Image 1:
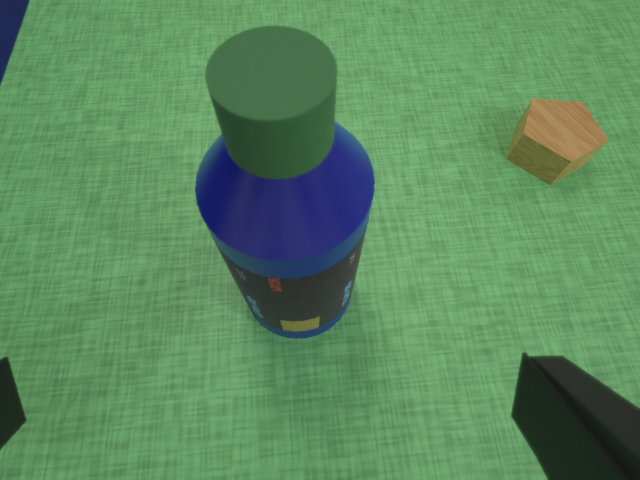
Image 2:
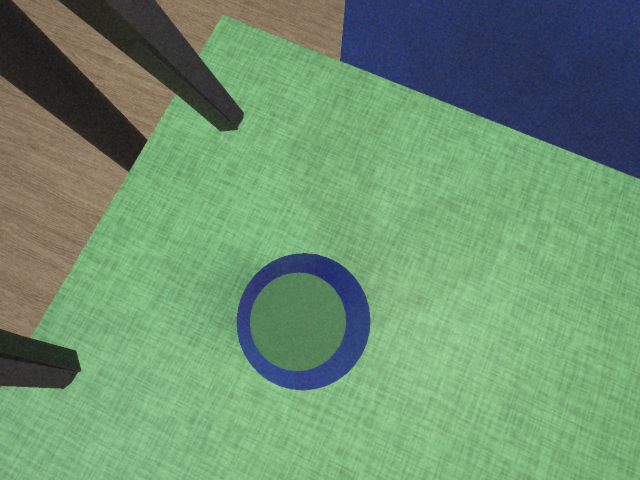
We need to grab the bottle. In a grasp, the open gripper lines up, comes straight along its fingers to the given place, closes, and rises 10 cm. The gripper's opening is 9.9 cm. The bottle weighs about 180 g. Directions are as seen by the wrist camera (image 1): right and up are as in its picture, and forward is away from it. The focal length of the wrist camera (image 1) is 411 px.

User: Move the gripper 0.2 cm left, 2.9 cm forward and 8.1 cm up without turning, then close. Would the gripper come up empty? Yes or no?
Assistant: No

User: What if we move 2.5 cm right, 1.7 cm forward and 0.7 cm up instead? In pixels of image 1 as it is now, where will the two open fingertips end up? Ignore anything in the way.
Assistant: [172, 333] and [583, 330]

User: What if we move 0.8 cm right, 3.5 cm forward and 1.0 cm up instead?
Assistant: [135, 310] and [484, 307]
